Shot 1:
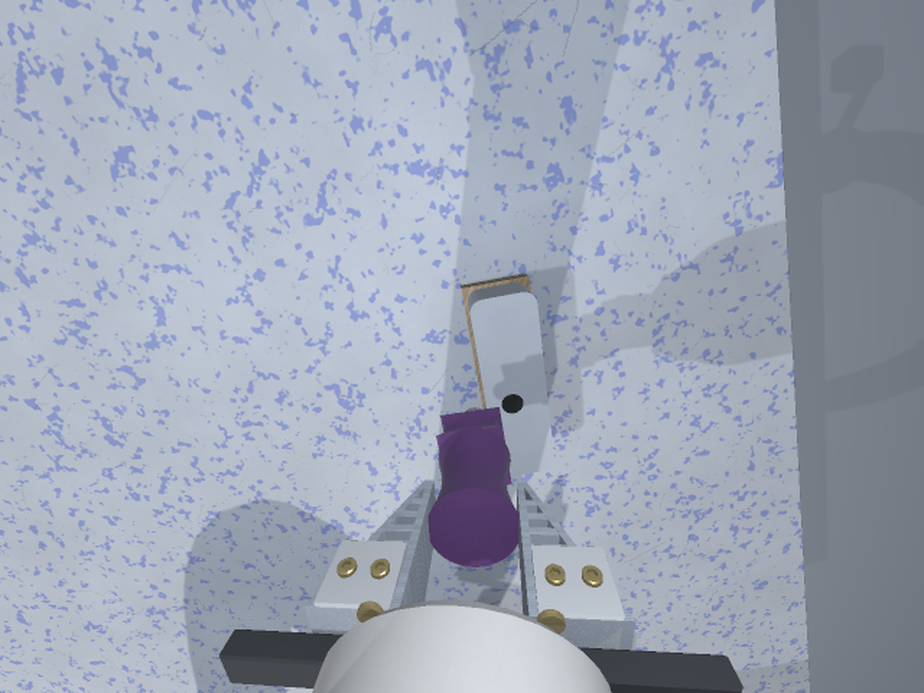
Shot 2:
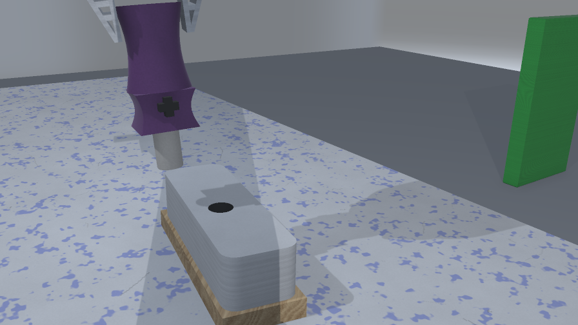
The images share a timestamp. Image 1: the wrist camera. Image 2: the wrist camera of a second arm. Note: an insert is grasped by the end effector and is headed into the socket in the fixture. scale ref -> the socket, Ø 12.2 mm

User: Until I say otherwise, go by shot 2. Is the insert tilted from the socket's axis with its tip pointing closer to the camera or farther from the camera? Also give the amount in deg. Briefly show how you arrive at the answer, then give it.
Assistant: If it were straight, the insert would be seen about 70° from end-on
It's seen about 75° from end-on
Its rear end leans 75 - 70 = 5° farther from the camera, so its tip points closer to the camera
Answer: 5° closer

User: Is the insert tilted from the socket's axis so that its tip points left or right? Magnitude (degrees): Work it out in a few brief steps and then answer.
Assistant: Tip at (170, 166)
50 mm back along its center line: (155, 58)
If it were straight, that would be at (164, 58)
The difference has a component of 9.6 px left
At about 2.34 px/mm, that's 9.6 / 2.34 = 4.1 mm
Its rear end leans asin(4.1 / 50) = 5° that way, so its tip points right
Answer: 5° right
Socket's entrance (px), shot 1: (512, 403)
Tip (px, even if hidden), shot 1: (474, 418)
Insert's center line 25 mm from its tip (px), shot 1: (474, 444)
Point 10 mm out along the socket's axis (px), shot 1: (515, 413)
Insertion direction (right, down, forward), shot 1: [-0.04, -0.35, 0.94]
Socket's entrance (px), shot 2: (220, 207)
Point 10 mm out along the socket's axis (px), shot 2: (220, 188)
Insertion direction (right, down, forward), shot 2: [-0.02, 0.94, 0.33]
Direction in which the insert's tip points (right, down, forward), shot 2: [0.07, 0.96, 0.28]
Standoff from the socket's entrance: 20.9 mm
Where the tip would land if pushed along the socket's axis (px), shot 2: (172, 207)
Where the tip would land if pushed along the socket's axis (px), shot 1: (472, 397)
